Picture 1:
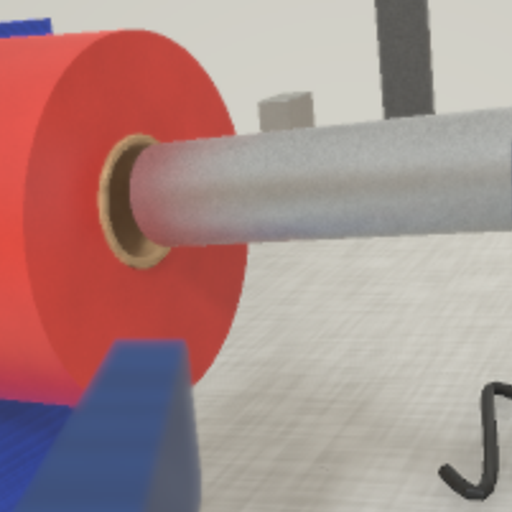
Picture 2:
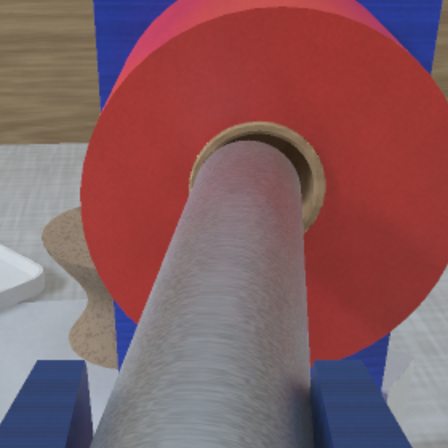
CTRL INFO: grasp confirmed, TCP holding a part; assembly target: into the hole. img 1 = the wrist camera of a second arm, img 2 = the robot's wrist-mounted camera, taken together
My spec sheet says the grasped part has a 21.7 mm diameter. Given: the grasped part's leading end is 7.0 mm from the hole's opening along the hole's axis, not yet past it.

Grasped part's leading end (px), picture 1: (164, 195)
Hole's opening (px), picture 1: (144, 202)
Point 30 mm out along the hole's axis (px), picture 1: (266, 202)
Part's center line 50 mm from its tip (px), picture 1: (370, 179)
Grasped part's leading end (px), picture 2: (247, 194)
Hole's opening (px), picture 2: (256, 191)
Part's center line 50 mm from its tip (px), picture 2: (231, 292)
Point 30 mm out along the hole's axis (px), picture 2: (263, 252)
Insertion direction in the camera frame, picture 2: [0.03, -0.54, 0.84]
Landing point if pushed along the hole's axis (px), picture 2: (246, 182)
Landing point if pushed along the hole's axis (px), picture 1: (137, 195)

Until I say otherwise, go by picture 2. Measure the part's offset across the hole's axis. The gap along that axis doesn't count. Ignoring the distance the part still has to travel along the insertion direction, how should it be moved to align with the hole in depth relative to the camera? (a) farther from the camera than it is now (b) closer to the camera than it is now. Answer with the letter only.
a

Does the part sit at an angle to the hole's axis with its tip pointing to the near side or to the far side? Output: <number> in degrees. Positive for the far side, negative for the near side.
+5

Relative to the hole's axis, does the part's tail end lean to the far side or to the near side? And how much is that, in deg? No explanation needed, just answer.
Near side, 5°

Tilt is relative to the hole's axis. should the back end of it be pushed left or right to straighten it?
right

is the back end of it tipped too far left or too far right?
left
